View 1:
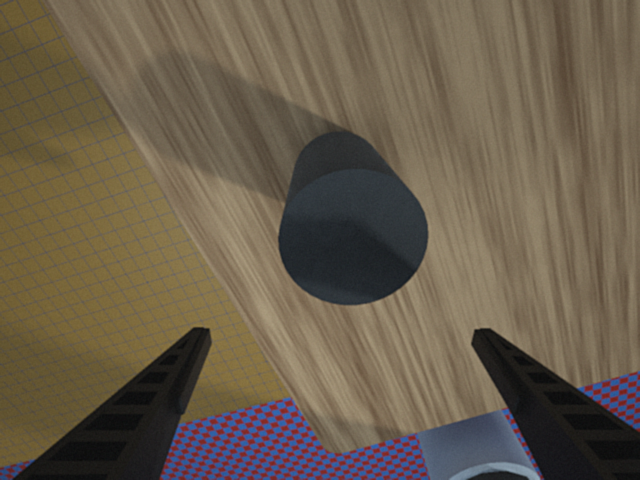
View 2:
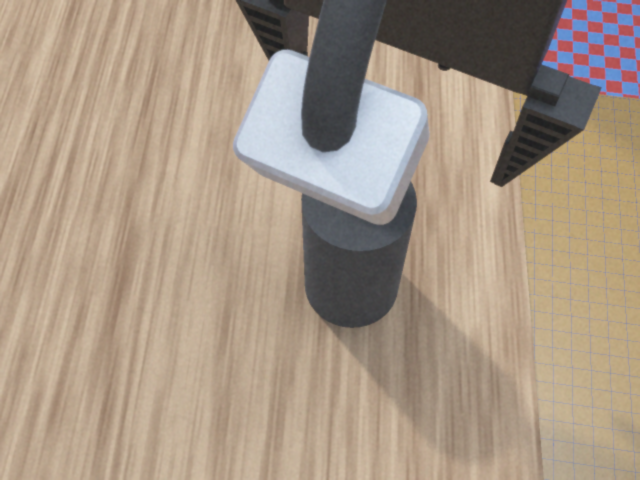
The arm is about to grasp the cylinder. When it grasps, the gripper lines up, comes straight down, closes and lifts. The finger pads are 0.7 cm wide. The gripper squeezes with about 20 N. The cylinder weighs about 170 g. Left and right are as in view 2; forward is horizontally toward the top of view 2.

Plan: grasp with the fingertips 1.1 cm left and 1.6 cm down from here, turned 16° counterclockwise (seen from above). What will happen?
It slips out as the fingers close.
